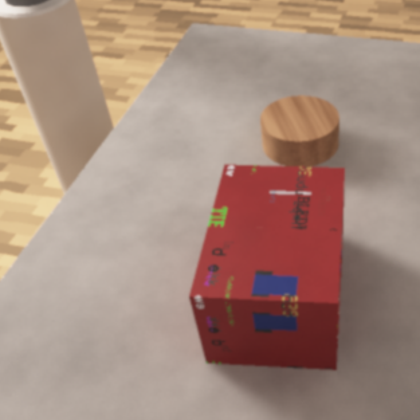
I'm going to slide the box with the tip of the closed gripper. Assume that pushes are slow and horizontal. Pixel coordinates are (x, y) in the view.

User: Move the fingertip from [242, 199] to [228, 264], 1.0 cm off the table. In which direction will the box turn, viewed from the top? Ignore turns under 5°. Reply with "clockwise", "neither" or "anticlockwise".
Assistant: anticlockwise
